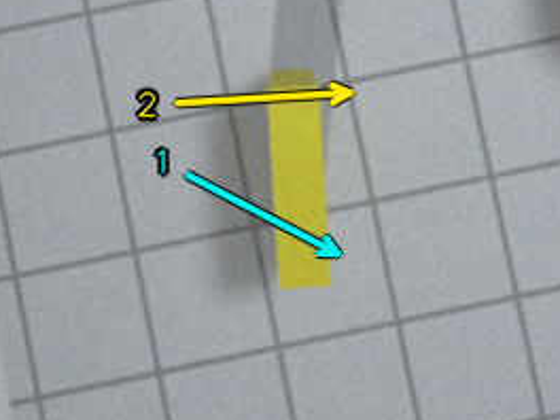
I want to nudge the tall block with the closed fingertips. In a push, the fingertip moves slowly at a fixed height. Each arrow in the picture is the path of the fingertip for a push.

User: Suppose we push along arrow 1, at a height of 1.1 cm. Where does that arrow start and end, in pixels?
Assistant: From (188, 175) to (337, 253)

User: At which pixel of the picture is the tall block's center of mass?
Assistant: (296, 165)

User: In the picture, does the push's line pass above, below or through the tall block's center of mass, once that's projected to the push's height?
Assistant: Below it

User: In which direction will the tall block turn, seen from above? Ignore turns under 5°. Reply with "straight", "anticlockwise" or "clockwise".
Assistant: anticlockwise
